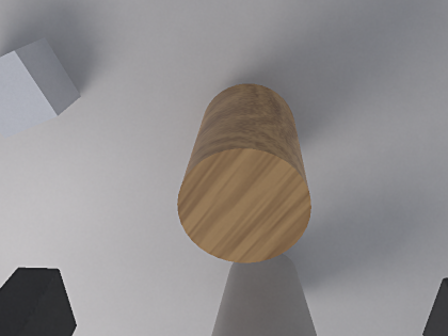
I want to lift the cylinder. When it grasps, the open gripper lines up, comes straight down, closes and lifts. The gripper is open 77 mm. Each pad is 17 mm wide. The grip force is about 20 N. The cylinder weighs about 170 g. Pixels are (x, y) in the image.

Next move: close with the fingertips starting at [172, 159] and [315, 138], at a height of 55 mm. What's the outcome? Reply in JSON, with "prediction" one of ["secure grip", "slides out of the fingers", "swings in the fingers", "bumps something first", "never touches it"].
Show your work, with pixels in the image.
Way in: clear.
The fingers overlap it by 44 mm from their tips.
Width at the pads: 61 mm
Once gripped, the pads press on it about 10° from head-on.
Weight: about 170 g
Center of mass: [246, 164], 11 mm horizontally from the middle of where it's gripped
The pads can hold that.
Answer: {"prediction": "secure grip"}
